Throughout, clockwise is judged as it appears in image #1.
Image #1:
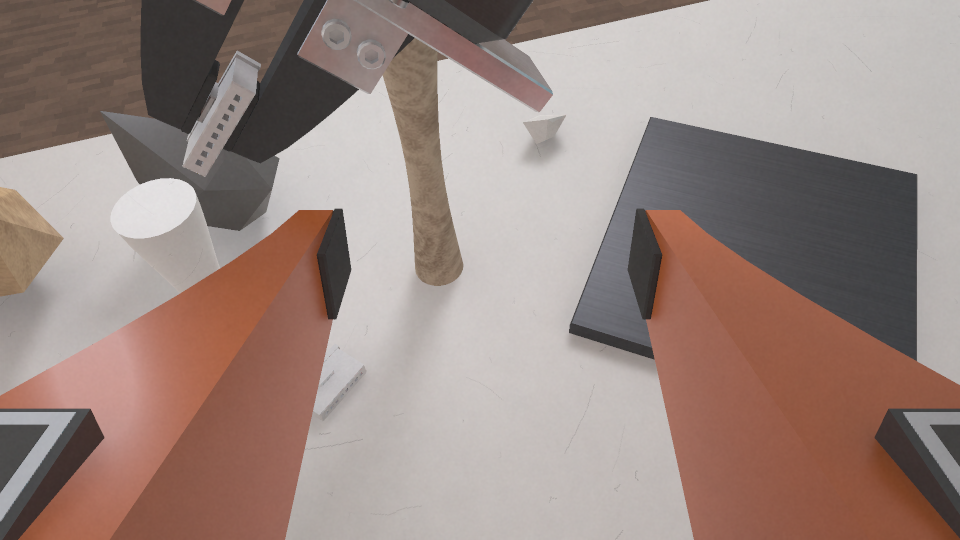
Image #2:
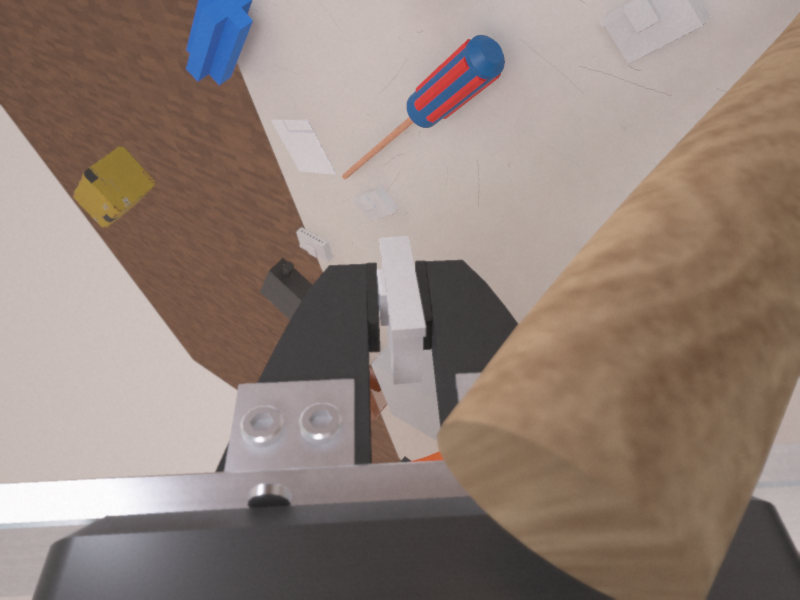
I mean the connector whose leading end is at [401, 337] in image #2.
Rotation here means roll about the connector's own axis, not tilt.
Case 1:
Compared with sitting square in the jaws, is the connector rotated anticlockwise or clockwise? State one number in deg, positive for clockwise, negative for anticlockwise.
3
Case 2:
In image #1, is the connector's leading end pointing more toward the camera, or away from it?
Toward
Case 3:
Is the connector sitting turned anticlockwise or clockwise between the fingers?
Clockwise
